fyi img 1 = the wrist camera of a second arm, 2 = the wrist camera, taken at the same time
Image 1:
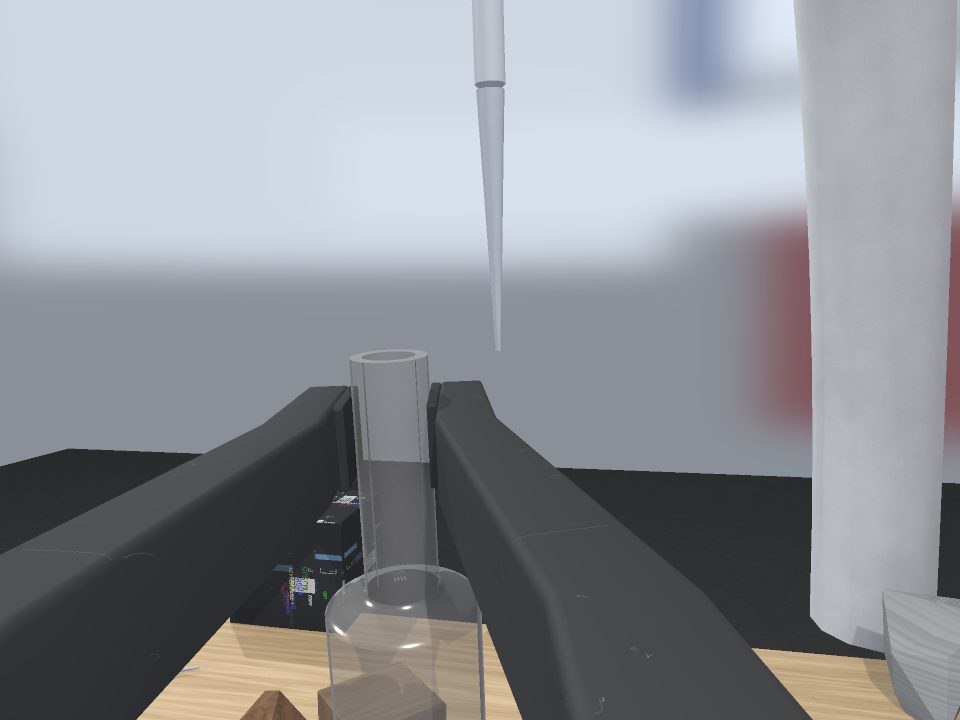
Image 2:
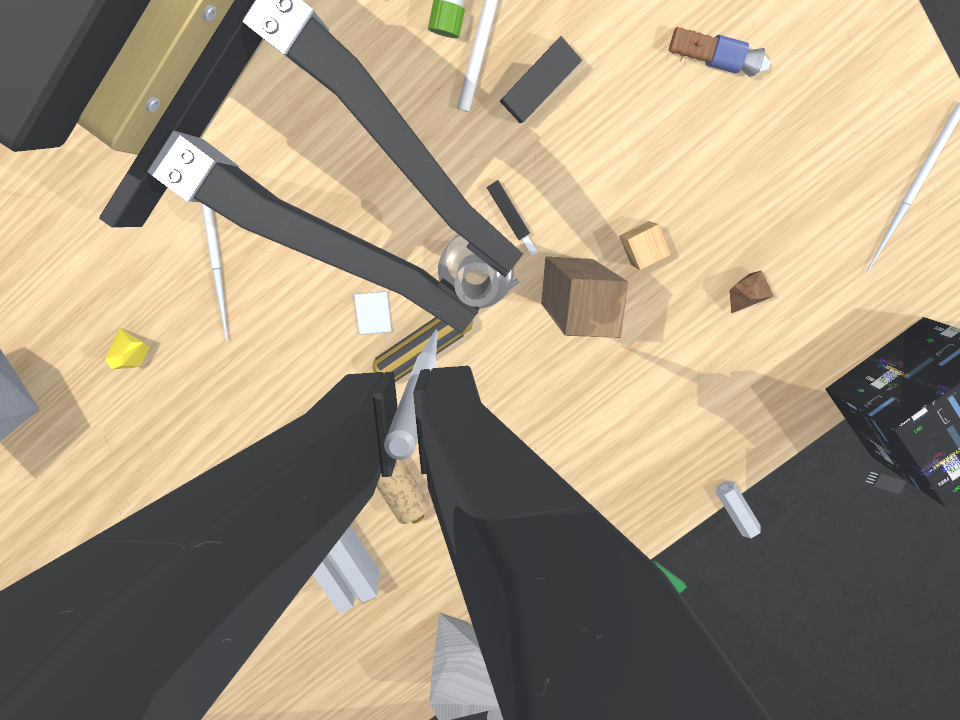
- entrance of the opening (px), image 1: [388, 355]
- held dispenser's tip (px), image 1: [498, 350]
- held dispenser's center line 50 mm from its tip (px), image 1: [489, 76]
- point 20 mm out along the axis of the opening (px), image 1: [382, 252]
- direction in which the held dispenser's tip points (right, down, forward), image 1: [0.04, 0.98, 0.18]
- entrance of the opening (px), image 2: [476, 284]
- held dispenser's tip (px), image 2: [436, 330]
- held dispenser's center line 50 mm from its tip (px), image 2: [425, 363]
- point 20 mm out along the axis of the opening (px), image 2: [476, 291]
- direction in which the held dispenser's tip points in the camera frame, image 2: [-0.01, -0.22, 0.98]
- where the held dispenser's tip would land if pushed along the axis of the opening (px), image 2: [436, 330]
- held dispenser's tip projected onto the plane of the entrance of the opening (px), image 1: [498, 352]

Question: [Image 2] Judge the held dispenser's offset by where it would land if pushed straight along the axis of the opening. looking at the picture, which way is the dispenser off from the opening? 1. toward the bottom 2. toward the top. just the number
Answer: 1

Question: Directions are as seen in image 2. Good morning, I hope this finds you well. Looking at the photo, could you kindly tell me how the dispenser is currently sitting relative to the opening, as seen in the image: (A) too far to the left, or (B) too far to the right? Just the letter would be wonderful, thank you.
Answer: A

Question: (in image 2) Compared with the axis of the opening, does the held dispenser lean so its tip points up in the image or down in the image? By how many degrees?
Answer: 0°
